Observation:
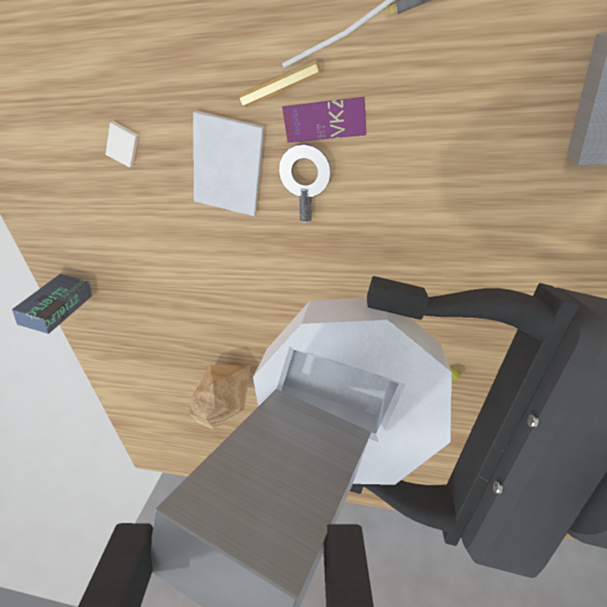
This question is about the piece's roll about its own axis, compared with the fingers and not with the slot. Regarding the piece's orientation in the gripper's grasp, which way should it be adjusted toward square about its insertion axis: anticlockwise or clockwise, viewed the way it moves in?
Anticlockwise
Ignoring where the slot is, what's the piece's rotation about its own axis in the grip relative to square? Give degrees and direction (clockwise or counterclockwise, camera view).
13° clockwise
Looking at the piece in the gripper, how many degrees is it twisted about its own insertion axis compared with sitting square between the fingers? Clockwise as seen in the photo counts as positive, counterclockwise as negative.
13°
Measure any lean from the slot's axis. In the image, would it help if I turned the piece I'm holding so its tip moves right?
No
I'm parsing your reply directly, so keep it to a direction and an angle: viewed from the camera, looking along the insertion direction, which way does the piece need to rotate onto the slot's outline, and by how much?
clockwise 3°
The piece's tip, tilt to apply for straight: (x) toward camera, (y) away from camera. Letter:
x
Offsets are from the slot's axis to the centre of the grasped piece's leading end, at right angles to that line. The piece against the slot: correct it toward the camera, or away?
toward the camera
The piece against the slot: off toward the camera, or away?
away
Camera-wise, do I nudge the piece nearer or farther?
nearer
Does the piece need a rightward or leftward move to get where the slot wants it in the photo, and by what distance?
Rightward, 5.7 mm
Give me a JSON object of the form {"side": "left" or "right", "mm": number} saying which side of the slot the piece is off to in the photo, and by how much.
{"side": "left", "mm": 5.7}
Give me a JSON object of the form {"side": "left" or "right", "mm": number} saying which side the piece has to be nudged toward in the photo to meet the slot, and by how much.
{"side": "right", "mm": 5.7}
